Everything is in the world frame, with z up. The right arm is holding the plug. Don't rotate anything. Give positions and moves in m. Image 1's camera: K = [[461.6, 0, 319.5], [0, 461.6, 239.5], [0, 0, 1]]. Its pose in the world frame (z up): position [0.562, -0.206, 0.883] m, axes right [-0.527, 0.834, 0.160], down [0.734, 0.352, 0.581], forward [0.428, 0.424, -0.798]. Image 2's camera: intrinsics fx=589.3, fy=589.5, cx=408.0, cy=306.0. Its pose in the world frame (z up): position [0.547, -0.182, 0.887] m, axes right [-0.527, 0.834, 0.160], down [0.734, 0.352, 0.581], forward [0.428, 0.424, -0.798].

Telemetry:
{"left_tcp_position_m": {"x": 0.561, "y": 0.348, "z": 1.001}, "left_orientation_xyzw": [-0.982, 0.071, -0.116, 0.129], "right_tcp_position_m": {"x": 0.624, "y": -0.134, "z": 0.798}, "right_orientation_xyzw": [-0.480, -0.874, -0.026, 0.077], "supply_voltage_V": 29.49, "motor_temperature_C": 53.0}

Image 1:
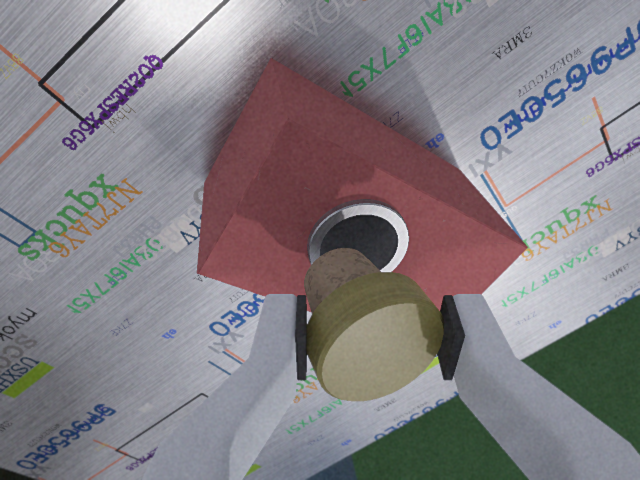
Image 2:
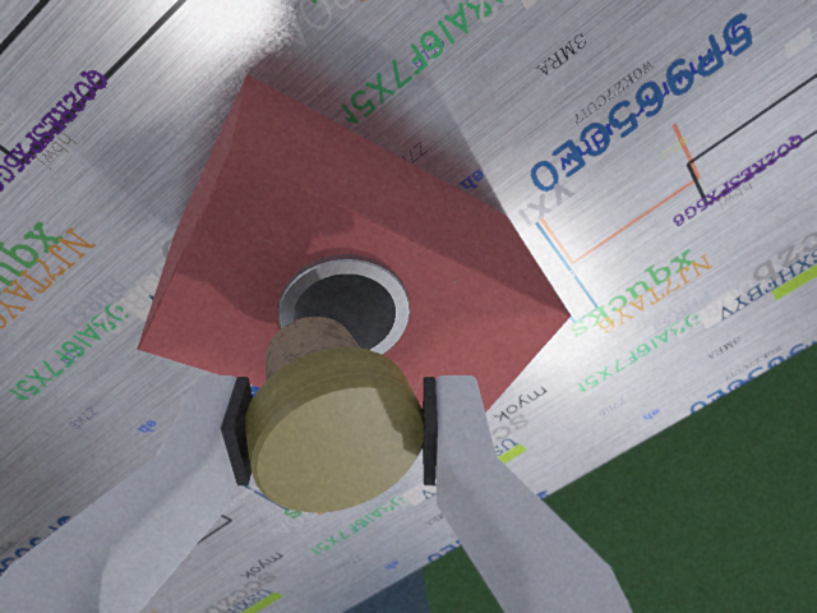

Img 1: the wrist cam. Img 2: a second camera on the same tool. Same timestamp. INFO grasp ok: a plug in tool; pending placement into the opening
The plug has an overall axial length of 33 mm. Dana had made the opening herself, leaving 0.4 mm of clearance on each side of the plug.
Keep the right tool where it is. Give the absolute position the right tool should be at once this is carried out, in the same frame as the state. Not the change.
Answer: {"x": 0.624, "y": -0.134, "z": 0.798}

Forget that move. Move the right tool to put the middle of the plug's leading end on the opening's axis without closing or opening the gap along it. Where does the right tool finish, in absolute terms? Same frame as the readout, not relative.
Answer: {"x": 0.617, "y": -0.127, "z": 0.798}
